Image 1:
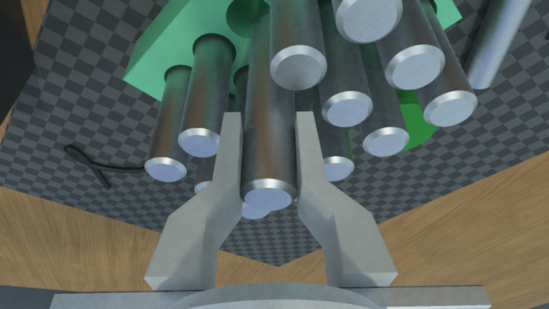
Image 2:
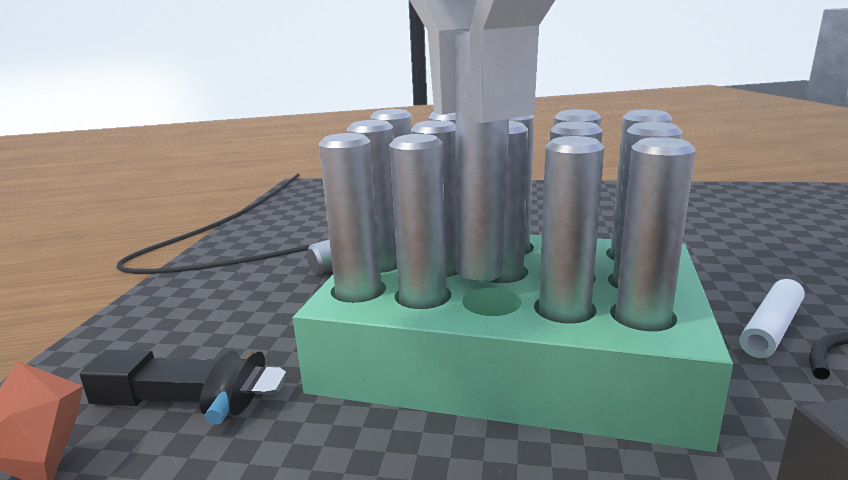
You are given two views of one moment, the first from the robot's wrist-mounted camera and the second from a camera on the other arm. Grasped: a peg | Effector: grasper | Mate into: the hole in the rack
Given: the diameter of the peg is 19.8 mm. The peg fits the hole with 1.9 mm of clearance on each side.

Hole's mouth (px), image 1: [249, 18]
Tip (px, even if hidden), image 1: [272, 30]
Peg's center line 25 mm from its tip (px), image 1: [271, 63]
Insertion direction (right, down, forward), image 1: [0.00, -0.80, 0.60]
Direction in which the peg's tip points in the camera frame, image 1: [0.01, -0.81, 0.59]
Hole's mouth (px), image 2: [491, 301]
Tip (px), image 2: [479, 273]
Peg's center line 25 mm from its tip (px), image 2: [480, 217]
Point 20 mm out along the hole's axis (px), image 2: [491, 255]
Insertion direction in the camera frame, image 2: [0.04, 0.93, 0.37]
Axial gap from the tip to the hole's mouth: 7 mm
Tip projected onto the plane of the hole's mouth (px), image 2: [479, 289]
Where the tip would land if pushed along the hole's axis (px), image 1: [272, 21]

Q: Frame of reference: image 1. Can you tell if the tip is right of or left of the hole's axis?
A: Right

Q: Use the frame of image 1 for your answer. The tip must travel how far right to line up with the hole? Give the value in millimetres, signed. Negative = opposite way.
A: -11

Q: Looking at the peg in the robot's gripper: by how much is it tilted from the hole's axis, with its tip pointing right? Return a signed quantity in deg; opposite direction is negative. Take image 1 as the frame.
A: 1

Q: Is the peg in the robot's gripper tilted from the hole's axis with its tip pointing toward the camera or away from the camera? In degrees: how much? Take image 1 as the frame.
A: Toward, 1°

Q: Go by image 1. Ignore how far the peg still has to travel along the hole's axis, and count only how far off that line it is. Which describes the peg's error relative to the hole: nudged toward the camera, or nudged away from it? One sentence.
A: It's nudged away from the camera.

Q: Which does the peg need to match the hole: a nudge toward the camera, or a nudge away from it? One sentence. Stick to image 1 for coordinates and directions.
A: It needs a nudge toward the camera.
